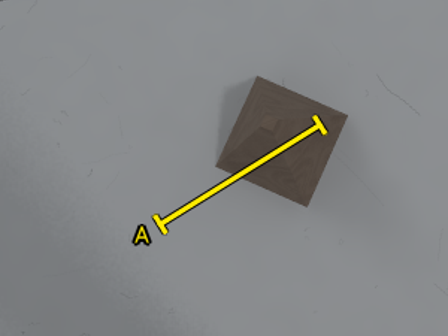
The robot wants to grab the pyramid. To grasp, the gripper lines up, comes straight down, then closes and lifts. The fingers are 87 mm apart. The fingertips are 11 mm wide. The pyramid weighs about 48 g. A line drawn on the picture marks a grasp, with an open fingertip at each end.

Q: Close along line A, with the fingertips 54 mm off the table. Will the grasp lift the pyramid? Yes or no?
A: No
